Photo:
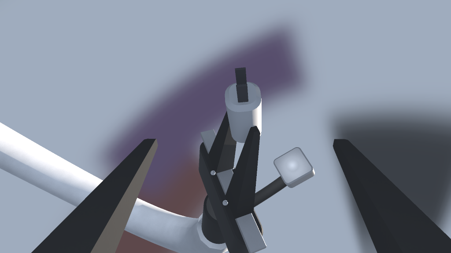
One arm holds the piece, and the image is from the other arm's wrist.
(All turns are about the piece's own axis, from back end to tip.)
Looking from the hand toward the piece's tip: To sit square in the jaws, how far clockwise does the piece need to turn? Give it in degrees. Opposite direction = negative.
+20.0
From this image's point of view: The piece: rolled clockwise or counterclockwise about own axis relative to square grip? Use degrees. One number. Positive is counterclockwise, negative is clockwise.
-20.0
